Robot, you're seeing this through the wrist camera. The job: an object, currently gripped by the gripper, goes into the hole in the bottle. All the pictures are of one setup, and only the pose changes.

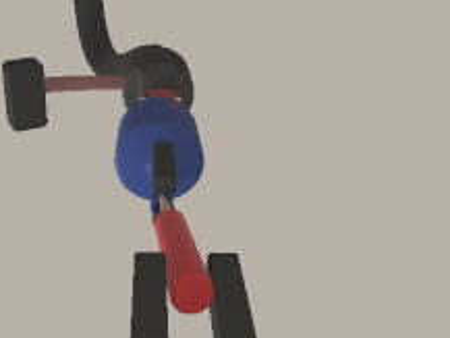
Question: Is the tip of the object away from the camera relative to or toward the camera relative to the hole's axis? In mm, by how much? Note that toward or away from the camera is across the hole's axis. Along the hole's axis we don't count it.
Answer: Toward, 7.9 mm
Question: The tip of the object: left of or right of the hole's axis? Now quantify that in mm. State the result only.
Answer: Right, 0.4 mm
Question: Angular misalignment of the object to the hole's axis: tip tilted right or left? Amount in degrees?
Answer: Left, 4°

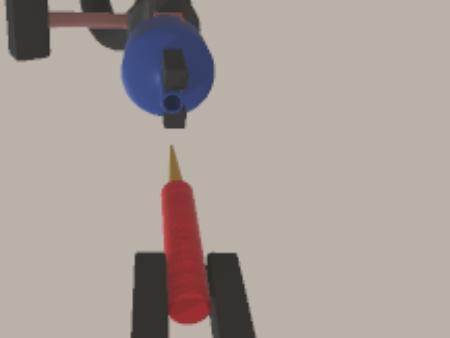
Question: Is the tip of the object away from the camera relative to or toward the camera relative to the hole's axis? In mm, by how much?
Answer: Away, 21.1 mm
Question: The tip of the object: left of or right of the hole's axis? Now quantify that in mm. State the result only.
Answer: Left, 3.1 mm
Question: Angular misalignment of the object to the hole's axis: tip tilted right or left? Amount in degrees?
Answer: 0°

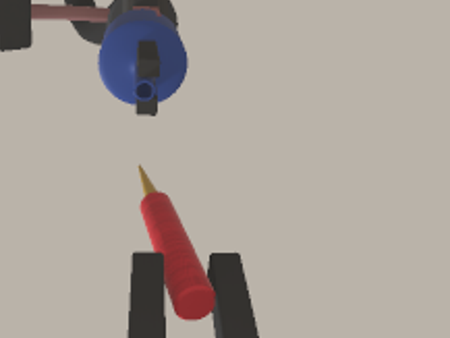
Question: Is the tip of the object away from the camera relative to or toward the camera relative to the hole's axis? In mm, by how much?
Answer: Away, 32.8 mm
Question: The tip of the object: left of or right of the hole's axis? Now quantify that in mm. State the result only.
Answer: Left, 4.0 mm
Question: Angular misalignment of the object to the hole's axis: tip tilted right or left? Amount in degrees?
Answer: Left, 8°

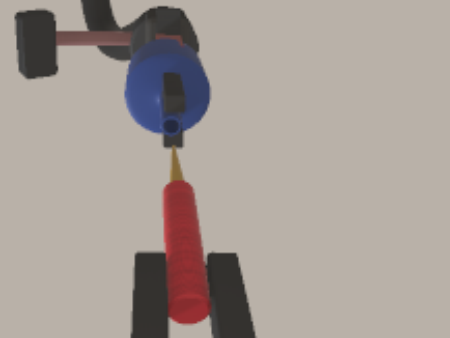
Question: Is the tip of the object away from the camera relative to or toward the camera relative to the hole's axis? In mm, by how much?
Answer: 0.0 mm
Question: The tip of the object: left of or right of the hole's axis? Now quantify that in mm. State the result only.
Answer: 0.0 mm
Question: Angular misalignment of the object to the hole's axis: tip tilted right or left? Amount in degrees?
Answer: 0°

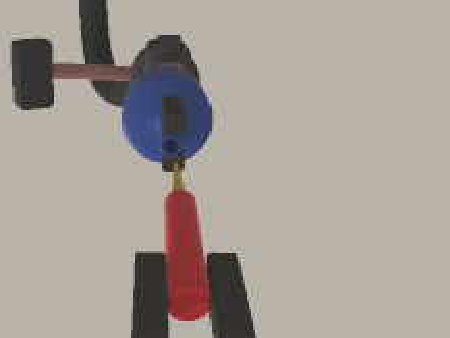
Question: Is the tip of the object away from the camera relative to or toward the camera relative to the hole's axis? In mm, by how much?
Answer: Away, 8.2 mm
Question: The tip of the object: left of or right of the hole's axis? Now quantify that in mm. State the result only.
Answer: Right, 1.5 mm
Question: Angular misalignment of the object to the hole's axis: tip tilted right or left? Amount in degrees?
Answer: Right, 1°

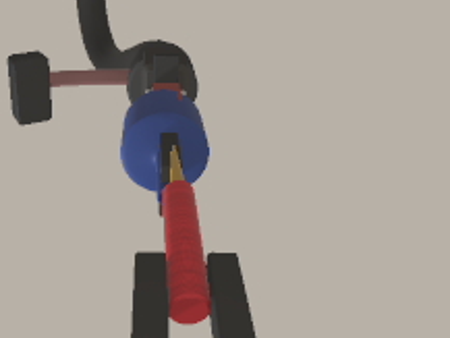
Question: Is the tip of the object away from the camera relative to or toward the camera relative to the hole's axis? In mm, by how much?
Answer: Toward, 31.1 mm
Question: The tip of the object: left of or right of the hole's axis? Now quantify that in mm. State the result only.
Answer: Right, 5.3 mm
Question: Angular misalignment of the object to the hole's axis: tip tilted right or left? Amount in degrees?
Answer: 0°

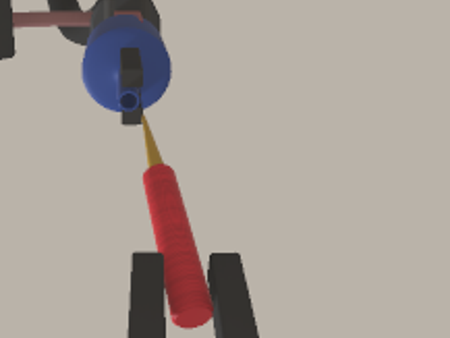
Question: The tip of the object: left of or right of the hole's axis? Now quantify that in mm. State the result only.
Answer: Right, 6.6 mm
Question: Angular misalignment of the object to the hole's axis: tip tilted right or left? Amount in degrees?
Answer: Left, 4°

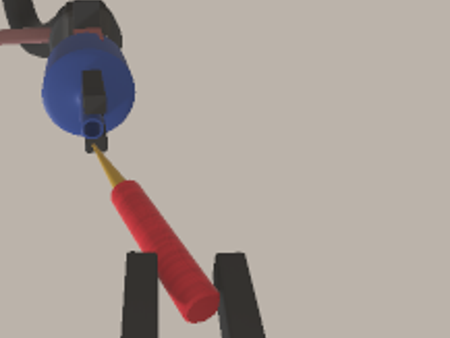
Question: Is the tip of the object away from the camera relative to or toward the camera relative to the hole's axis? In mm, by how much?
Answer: Away, 4.7 mm
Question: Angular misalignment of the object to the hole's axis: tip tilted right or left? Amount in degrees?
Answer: Left, 14°
